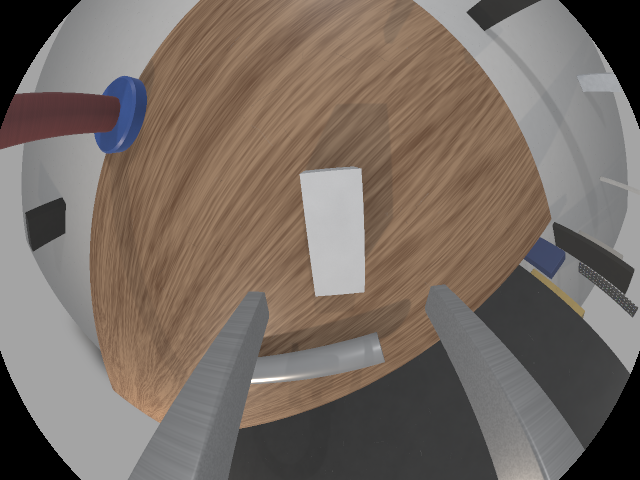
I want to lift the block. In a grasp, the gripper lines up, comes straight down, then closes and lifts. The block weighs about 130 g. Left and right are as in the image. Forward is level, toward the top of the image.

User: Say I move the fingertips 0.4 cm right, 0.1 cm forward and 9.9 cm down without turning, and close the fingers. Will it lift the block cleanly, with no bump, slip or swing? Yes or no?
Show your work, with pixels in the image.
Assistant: Open fingertips: (299, 225) and (381, 224)
Their height above the table: 0.8 cm
Way in: clear.
The fingers overlap it by 2.8 cm from their tips.
Width at the pads: 4.0 cm
Once gripped, the pads press on it head-on.
Weight: about 130 g
Center of mass: (335, 231), 0.2 cm horizontally from the middle of where it's gripped
The pads can hold that.
Answer: Yes
